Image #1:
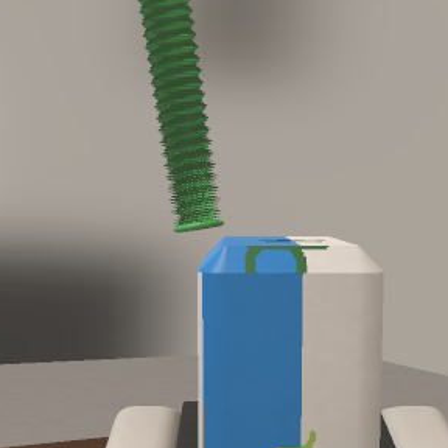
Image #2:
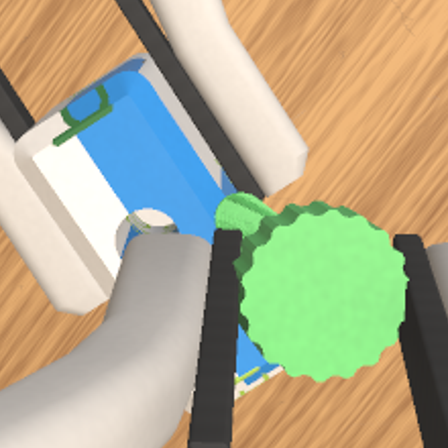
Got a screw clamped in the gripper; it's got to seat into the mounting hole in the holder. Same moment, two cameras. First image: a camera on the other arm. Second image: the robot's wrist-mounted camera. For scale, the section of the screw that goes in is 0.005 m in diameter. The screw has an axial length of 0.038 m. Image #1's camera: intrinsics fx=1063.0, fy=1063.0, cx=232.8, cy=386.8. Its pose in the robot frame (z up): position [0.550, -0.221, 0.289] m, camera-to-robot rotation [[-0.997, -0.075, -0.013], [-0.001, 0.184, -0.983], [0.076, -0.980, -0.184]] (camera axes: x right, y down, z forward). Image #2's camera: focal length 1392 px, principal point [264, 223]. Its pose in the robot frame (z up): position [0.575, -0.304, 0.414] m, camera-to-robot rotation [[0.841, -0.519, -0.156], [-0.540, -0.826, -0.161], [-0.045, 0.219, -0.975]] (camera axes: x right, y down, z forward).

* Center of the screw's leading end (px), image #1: [199, 229]
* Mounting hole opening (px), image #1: [292, 240]
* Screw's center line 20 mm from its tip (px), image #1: [166, 12]
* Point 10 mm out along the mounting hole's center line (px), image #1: [293, 129]
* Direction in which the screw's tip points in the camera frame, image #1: [0.15, 0.98, 0.12]
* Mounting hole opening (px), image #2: [147, 241]
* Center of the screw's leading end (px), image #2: [239, 217]
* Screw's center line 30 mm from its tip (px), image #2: [304, 276]
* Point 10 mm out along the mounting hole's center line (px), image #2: [141, 264]
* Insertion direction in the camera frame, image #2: [-0.03, -0.19, 0.98]
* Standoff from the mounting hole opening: 1 mm
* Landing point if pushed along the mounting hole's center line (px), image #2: [239, 215]
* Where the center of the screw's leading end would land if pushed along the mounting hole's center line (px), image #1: [199, 240]

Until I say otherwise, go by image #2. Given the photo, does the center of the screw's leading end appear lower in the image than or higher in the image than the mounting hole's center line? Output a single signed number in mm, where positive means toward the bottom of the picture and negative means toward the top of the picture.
-2

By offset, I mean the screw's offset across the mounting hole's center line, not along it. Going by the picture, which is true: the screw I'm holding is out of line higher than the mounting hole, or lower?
higher

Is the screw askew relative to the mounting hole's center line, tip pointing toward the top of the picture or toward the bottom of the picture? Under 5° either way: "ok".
ok

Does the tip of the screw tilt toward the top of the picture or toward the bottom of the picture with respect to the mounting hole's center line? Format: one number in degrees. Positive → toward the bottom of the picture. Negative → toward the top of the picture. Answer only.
2

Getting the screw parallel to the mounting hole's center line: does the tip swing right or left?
Right

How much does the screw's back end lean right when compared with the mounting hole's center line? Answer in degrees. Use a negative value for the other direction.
9

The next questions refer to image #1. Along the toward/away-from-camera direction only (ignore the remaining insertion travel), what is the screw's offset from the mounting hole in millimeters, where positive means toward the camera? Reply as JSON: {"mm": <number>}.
{"mm": -3}

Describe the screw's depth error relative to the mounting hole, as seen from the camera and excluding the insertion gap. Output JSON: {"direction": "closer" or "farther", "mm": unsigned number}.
{"direction": "farther", "mm": 3}
